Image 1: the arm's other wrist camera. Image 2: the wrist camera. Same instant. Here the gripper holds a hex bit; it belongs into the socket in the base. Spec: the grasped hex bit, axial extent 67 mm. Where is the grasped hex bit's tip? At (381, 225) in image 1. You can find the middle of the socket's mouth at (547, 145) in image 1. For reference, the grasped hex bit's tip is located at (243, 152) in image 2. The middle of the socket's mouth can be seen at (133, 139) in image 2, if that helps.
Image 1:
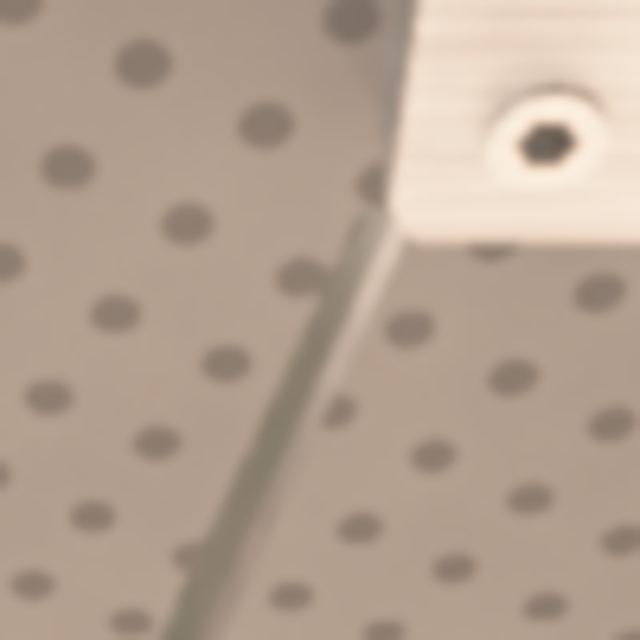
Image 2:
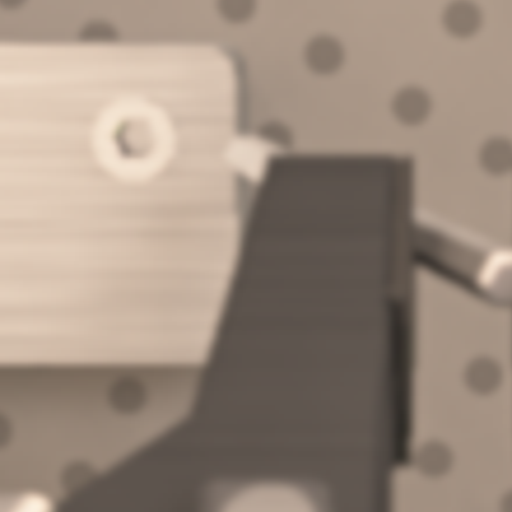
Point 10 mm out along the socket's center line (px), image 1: (563, 244)
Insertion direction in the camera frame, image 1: [0.00, -0.84, 0.55]
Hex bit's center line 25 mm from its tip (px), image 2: (315, 187)
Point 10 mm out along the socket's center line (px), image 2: (113, 150)
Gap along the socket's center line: 8.6 mm
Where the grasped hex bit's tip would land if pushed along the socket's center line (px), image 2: (254, 142)
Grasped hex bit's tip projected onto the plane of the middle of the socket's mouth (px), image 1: (372, 141)

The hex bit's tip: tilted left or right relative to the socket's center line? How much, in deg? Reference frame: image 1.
20.2° right

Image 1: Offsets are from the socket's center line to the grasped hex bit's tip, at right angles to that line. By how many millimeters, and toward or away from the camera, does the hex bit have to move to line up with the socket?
3.3 mm away from the camera.

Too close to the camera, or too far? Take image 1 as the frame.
Too close.

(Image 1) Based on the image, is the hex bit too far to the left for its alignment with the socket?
Yes

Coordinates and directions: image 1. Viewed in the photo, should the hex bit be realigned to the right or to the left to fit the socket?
Right

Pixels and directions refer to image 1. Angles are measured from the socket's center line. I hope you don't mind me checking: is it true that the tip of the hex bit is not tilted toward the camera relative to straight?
Yes

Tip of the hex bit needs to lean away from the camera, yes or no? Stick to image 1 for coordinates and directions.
No

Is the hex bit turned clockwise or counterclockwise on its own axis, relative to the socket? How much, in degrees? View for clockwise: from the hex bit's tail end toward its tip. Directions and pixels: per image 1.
Hard to tell from this view: somewhere between 6.0° clockwise and 25.0° counterclockwise. I'd look again from closer, or from another side.

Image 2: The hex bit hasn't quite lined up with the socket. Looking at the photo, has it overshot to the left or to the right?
It has overshot to the right.
